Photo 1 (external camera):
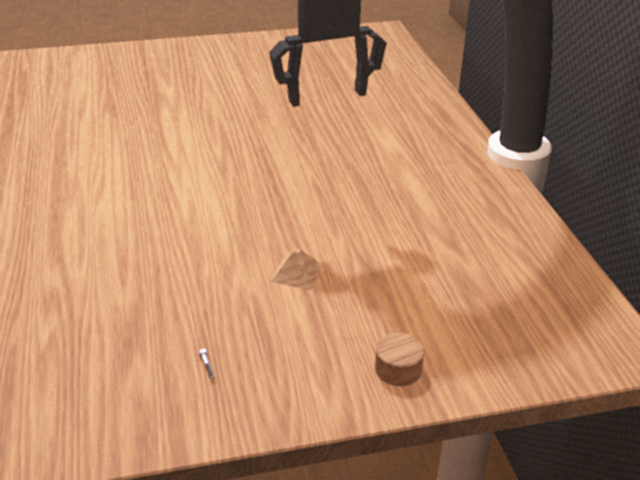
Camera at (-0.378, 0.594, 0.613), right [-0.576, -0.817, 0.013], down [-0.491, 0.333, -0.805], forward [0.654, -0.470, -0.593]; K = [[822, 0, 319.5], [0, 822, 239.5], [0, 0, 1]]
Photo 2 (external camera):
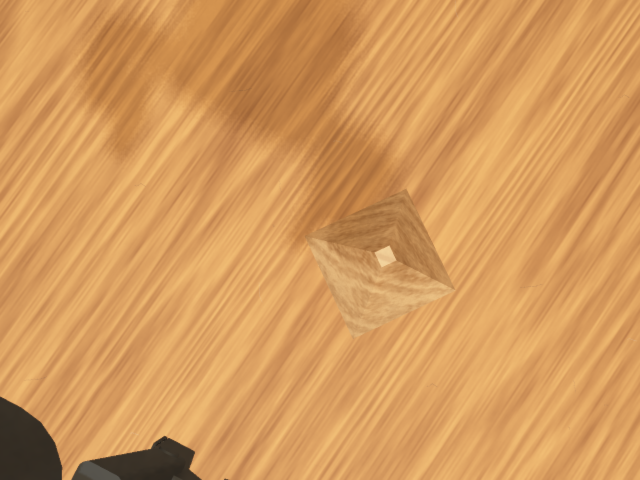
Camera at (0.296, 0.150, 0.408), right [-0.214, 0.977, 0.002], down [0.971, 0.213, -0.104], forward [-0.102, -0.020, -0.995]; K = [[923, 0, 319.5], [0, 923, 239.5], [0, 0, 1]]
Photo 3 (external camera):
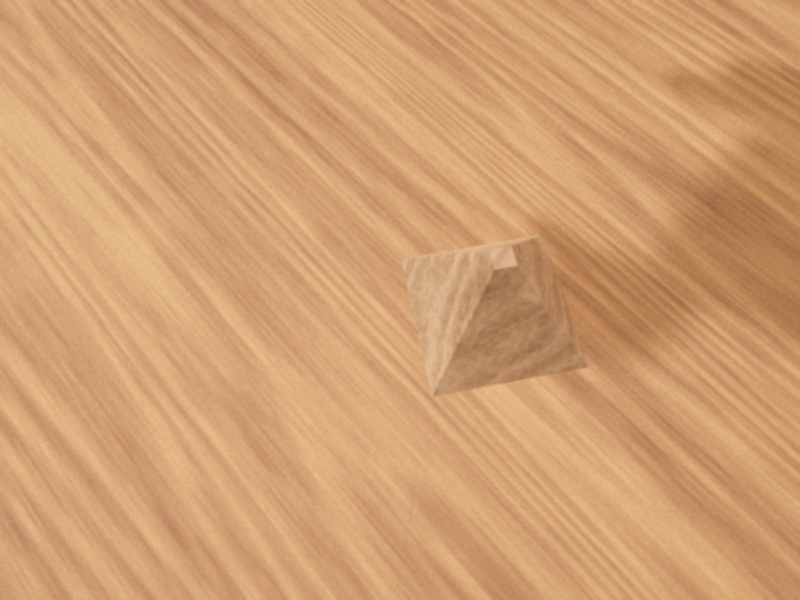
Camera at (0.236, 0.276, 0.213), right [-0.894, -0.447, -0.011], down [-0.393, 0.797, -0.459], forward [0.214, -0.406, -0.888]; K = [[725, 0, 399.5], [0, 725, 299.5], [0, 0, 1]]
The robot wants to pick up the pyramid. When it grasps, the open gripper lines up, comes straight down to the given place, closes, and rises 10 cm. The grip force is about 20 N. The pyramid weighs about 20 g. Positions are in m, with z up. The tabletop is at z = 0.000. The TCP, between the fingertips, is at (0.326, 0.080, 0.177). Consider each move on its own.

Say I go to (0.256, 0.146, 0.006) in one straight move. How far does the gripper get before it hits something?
About 0.175 m

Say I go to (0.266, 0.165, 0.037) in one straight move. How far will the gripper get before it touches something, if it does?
All the way

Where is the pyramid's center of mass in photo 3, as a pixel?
(494, 297)

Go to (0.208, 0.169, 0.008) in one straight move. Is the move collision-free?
Yes.

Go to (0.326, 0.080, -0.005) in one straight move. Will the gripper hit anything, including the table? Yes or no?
Yes

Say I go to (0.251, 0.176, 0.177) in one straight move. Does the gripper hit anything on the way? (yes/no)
no
